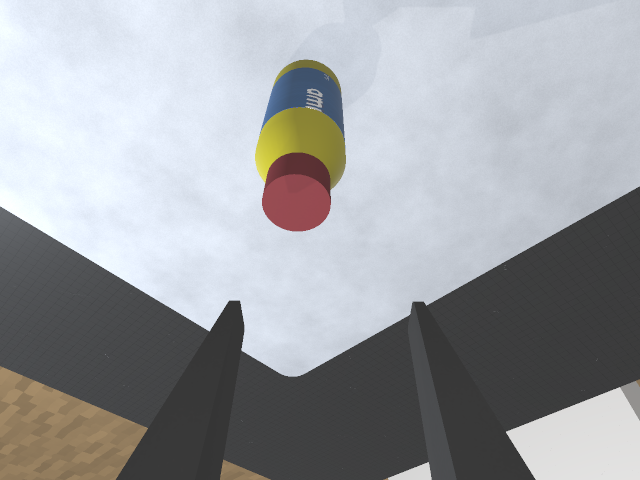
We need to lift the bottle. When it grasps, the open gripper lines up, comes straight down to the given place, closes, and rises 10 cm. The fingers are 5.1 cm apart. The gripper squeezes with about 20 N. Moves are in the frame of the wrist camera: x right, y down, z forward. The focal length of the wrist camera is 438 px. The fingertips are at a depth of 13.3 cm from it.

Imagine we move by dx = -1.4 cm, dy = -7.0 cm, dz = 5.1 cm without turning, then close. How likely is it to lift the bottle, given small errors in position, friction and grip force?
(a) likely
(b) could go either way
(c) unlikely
c
